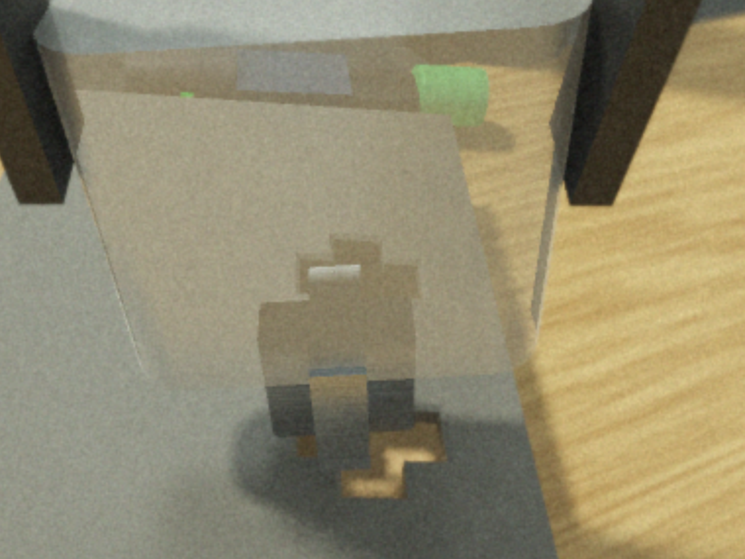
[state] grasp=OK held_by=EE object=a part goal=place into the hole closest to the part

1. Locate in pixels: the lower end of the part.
[343, 415]
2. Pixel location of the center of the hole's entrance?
[371, 429]
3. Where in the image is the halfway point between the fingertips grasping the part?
[318, 165]
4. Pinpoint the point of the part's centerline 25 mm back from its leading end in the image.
[334, 306]
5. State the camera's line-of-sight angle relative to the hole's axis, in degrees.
38
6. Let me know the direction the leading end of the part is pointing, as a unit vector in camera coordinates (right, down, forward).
[0.05, 0.74, 0.67]
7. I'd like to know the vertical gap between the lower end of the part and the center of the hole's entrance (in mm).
6.8
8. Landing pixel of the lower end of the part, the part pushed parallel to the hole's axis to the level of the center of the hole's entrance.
[339, 441]
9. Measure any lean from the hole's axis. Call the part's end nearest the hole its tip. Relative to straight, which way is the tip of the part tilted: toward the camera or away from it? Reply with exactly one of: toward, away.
away
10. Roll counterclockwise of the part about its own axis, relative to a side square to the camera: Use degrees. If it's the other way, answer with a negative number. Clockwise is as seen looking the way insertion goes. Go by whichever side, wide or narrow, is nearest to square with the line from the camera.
-2
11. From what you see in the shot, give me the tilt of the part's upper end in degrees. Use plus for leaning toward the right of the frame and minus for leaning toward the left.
-8°
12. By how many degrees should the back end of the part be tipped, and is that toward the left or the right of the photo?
8°, toward the right.
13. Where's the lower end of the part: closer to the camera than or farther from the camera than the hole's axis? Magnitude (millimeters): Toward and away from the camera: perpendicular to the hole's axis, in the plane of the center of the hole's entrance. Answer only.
3.6 mm closer
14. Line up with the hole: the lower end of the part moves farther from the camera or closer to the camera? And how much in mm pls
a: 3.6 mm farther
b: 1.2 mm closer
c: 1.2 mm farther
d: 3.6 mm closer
a
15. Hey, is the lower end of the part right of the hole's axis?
no
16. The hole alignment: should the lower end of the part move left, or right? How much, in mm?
5.1 mm right
